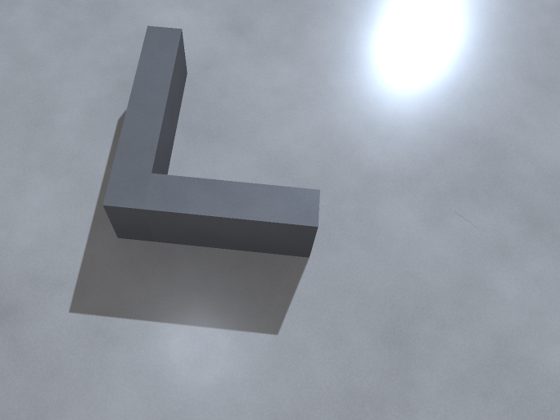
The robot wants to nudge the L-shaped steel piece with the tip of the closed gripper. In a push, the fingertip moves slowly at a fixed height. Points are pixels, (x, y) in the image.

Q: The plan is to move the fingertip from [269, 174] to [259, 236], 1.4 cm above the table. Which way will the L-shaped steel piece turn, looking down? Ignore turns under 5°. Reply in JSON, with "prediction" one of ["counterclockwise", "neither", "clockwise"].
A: {"prediction": "clockwise"}
